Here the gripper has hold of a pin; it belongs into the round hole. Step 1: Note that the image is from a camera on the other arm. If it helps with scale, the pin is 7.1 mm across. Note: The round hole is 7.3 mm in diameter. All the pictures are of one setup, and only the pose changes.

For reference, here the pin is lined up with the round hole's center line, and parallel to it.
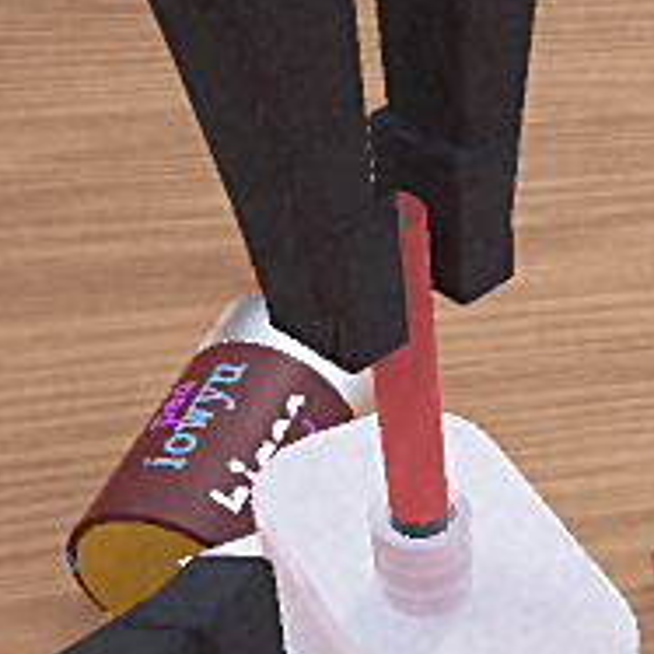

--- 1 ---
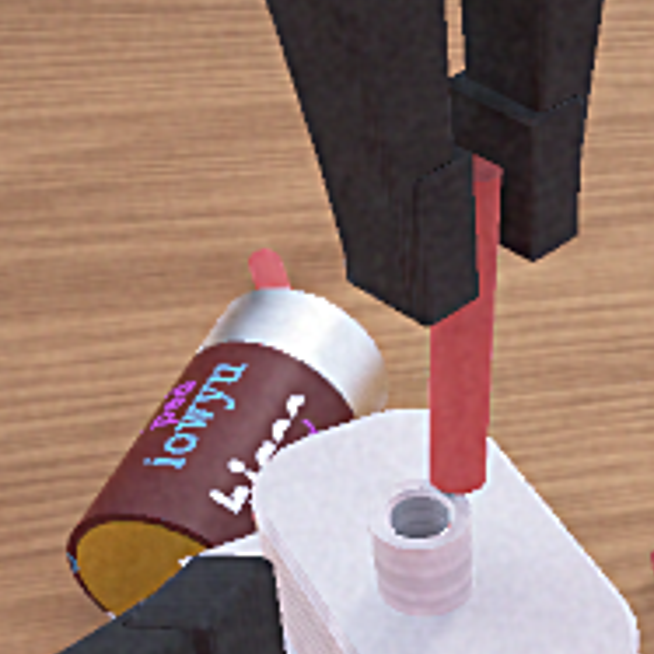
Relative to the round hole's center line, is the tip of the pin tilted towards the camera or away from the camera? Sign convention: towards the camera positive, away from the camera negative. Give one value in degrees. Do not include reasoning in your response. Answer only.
7
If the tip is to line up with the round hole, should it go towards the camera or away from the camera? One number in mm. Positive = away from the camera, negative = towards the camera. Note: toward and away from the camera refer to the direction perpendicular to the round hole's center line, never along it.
-5.2
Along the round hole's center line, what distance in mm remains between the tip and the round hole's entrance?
0.7 mm

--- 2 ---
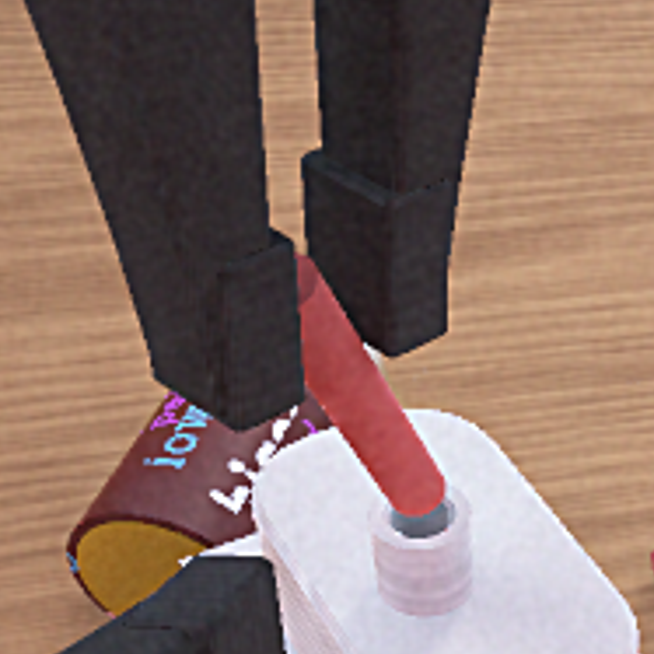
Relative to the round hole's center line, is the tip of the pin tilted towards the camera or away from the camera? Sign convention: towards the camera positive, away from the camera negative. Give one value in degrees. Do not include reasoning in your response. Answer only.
-16
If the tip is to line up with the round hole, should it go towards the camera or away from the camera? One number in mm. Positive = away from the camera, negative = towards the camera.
0.0
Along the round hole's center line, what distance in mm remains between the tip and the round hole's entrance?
3.8 mm

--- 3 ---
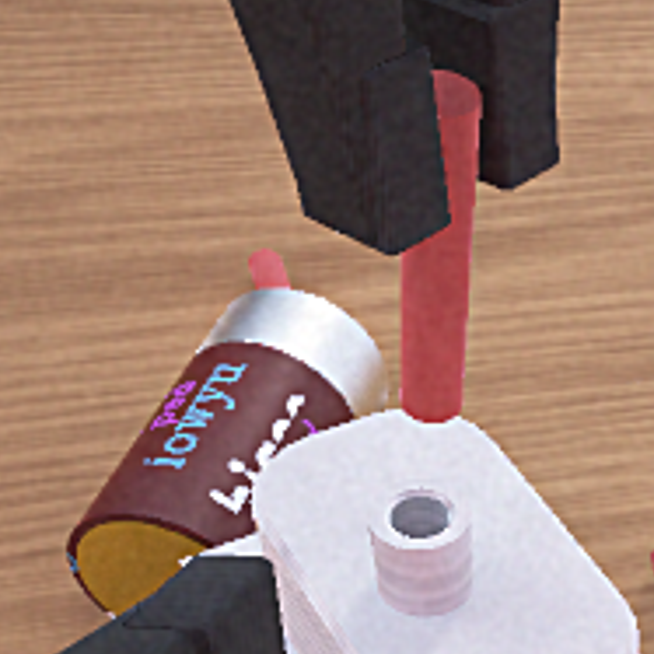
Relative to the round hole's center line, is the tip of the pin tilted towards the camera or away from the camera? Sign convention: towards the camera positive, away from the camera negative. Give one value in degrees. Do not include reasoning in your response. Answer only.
-6
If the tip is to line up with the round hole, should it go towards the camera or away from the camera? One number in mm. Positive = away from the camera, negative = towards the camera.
-3.2
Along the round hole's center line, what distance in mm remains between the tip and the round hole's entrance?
14.5 mm

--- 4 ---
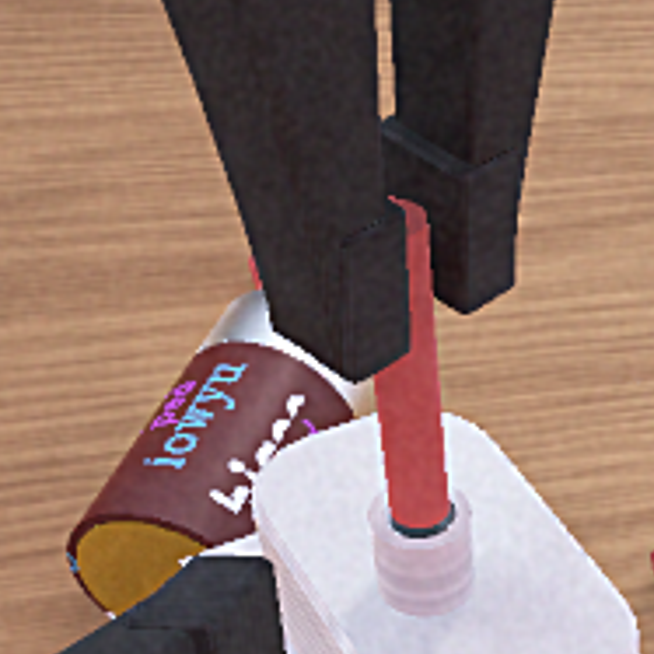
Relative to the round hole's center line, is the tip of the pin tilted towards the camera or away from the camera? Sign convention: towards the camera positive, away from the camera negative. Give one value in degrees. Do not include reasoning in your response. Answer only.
0
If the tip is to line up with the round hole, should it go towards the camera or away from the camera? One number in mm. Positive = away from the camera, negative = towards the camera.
0.1
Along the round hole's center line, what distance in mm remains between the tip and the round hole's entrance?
1.0 mm

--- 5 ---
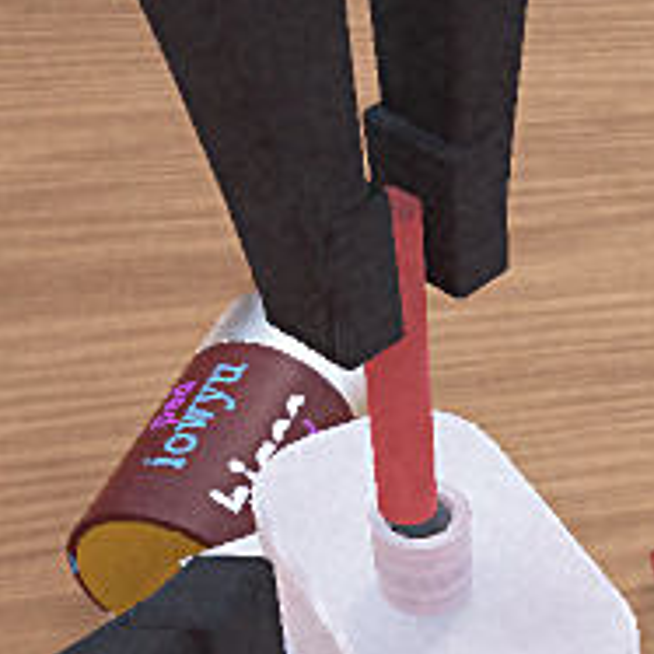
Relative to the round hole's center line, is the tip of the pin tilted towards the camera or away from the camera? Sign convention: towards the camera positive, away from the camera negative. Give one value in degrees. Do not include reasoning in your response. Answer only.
3
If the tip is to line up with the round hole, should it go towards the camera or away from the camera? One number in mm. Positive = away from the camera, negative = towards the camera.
-0.3
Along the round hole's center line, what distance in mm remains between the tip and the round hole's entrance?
1.2 mm

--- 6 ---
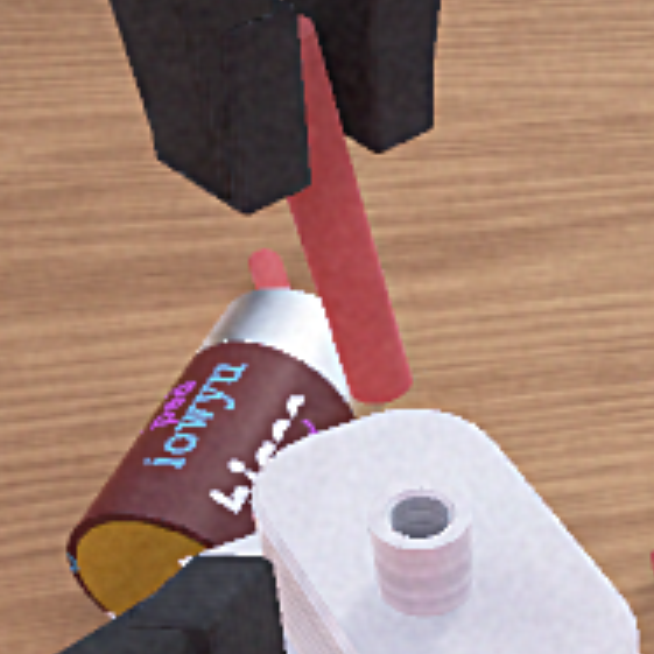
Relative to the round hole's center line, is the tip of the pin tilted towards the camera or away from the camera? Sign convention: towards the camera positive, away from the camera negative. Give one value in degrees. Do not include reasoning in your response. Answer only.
3
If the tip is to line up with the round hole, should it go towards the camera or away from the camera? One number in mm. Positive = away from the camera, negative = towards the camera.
-2.9
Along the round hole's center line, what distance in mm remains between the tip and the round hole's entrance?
17.6 mm

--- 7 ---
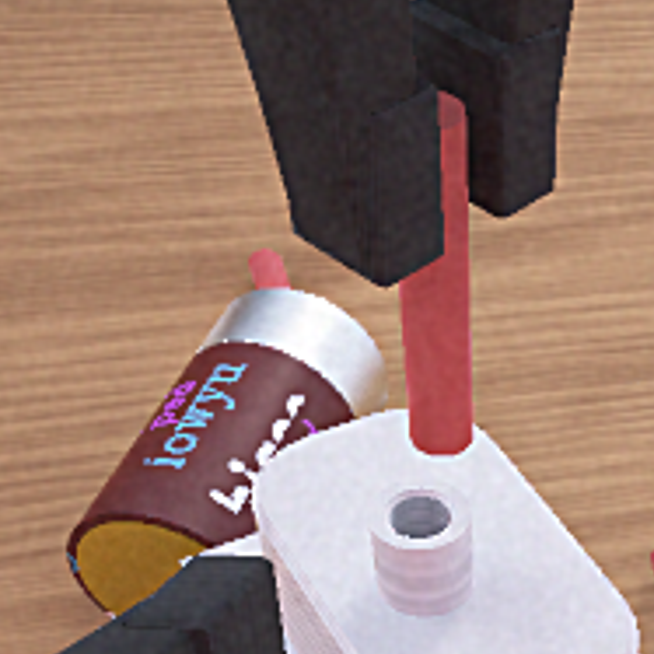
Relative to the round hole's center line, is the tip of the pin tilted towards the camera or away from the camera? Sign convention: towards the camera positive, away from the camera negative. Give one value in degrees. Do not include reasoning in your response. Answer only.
-2
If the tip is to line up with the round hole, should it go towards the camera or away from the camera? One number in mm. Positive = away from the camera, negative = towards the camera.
2.2
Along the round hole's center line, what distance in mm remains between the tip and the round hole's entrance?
14.1 mm
